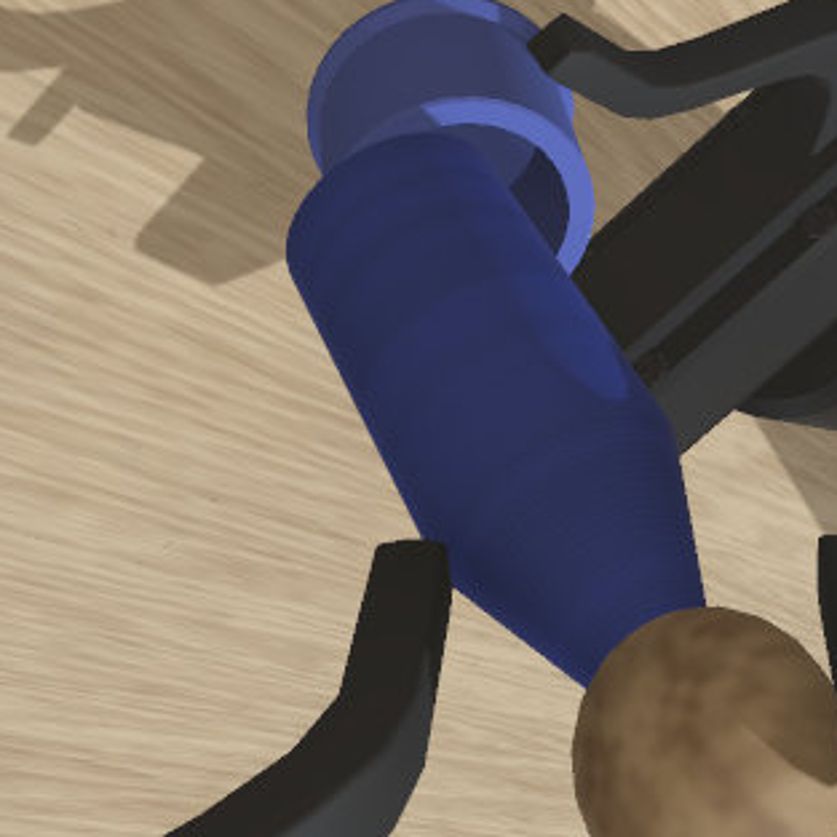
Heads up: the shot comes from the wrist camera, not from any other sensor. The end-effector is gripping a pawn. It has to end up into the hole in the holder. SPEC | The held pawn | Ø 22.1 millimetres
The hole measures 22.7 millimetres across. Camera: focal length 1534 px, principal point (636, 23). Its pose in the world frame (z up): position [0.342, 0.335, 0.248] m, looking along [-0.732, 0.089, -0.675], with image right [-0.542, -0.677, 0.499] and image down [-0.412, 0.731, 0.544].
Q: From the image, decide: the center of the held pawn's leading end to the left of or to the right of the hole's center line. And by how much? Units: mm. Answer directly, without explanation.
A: 7 mm left
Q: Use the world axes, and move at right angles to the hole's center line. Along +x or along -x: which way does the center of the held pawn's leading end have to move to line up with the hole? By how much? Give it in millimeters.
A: 7 mm -x
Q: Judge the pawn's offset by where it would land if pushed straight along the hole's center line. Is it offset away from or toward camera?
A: Toward
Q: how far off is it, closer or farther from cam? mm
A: closer, 5 mm
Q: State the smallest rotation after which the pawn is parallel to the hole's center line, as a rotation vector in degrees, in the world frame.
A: [-4, 21, 0]
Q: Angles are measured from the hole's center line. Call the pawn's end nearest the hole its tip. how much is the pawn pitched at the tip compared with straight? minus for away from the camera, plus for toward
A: +14°
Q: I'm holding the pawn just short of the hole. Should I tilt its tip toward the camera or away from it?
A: Away from the camera.
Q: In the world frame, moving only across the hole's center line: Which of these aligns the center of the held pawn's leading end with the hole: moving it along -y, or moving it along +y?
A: -y
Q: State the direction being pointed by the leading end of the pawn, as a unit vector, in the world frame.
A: [-0.03, 0.00, -1.00]
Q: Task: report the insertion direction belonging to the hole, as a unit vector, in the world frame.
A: [-0.38, -0.08, -0.92]
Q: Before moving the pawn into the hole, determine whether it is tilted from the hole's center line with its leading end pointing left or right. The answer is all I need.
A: Left
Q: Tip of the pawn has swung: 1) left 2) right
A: 1
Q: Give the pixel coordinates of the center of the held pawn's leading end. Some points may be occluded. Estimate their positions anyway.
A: (393, 220)
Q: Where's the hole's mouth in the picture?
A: (461, 220)
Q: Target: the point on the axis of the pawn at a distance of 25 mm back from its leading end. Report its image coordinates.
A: (499, 399)
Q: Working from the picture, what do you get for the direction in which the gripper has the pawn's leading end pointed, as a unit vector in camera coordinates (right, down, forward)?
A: [-0.48, -0.53, 0.70]
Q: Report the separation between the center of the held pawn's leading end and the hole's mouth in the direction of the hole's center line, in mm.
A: 6
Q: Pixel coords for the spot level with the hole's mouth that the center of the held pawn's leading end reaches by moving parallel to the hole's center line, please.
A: (389, 190)
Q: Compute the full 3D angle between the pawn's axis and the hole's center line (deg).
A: 21
